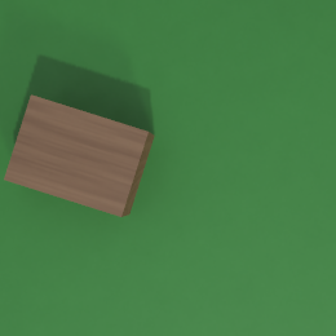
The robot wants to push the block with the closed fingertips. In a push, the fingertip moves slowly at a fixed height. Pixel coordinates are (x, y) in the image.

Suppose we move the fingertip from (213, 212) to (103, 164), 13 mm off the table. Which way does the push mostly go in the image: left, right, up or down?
left

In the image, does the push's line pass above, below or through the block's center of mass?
Through it

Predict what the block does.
It slides along with almost no turn.
